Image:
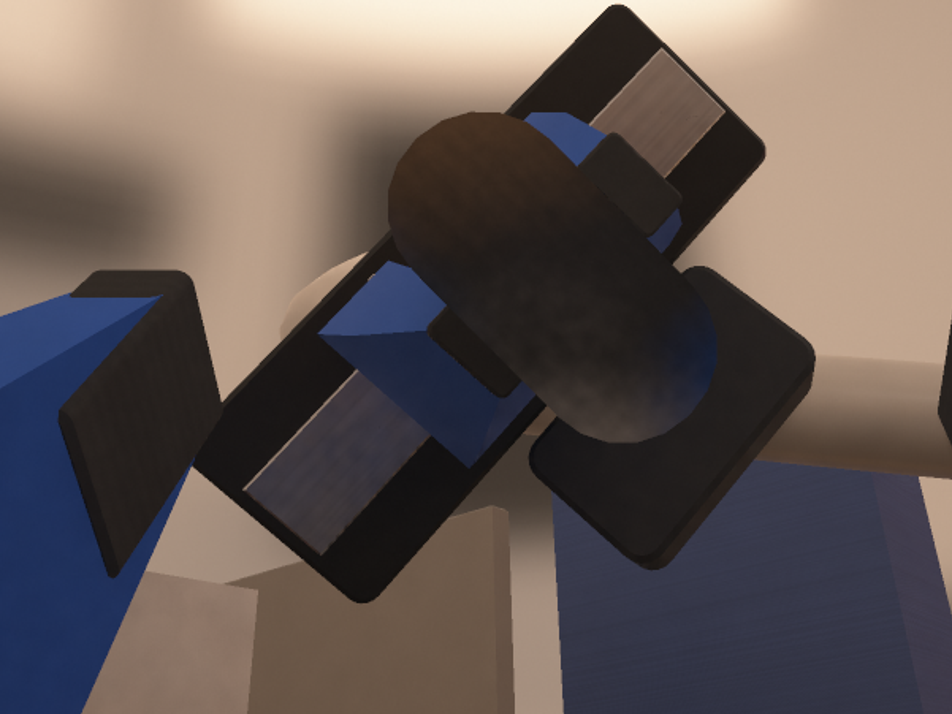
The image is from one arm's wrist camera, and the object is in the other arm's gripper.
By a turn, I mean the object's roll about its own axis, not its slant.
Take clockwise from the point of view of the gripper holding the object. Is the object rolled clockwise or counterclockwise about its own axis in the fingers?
counterclockwise
